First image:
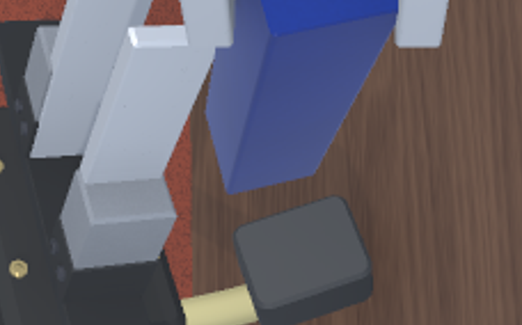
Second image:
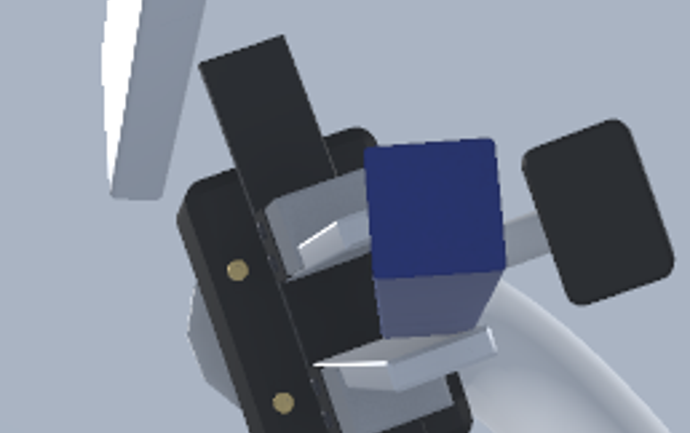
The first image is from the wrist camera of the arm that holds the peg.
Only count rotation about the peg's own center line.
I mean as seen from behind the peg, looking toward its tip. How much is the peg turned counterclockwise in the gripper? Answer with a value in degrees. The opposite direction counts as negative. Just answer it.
+15.5
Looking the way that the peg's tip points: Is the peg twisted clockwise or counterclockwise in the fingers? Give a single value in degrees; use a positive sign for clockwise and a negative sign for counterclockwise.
-15.5
